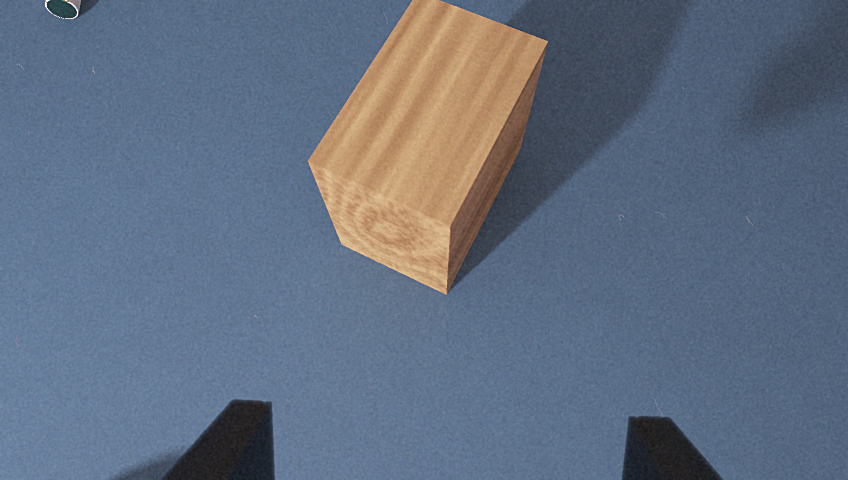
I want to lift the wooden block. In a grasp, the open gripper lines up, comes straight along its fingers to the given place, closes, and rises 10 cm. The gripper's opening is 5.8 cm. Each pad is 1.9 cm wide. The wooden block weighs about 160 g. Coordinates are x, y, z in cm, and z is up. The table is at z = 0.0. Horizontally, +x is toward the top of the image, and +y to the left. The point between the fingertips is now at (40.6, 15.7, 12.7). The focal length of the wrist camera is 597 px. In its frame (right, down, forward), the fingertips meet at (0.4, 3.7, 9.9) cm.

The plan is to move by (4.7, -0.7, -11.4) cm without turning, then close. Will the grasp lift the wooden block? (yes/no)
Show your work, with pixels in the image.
Open fingertips: (380, 331) and (535, 337)
Their height above the table: 1.3 cm
Way in: clear.
Between the pads: nothing. They close 1.4 cm to the side of it.
Answer: no
